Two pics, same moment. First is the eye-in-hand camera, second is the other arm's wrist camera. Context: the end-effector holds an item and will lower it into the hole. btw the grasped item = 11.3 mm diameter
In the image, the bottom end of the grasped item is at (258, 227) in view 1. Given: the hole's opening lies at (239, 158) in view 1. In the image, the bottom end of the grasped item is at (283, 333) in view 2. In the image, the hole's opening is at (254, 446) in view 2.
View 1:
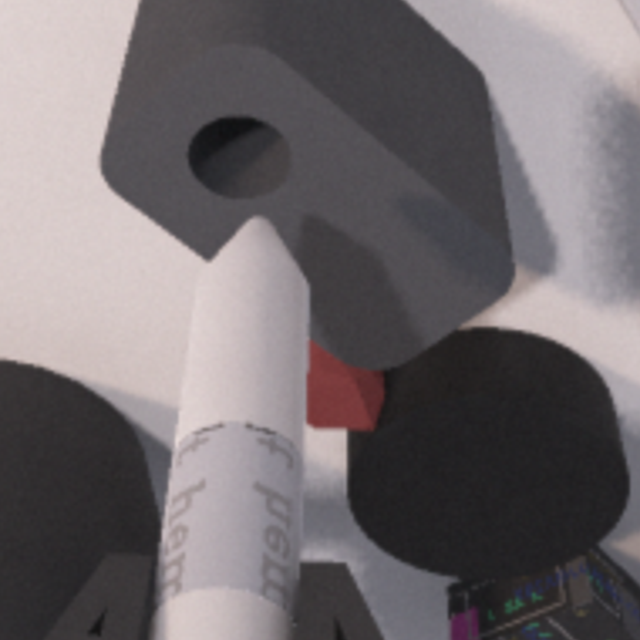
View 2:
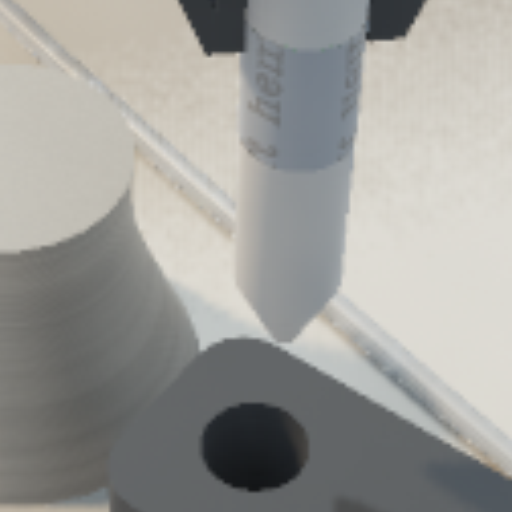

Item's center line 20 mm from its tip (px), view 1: (246, 366)
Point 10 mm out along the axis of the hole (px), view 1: (233, 212)
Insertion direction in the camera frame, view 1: [0.06, -0.56, 0.83]
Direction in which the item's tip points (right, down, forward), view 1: [0.06, -0.56, 0.83]
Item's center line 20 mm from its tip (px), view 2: (291, 210)
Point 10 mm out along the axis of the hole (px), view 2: (257, 393)
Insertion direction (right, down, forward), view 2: [-0.05, 0.60, 0.80]
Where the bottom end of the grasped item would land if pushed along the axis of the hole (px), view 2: (277, 420)
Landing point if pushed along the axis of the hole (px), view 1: (266, 137)
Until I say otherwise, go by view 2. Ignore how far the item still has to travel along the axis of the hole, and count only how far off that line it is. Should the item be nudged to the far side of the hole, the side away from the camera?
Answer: No
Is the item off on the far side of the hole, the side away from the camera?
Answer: Yes
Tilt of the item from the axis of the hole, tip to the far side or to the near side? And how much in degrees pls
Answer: 0.0°
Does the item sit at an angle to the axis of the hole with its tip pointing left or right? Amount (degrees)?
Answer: 0.0°
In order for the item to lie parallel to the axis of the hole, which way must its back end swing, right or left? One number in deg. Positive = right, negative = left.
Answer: 0.0
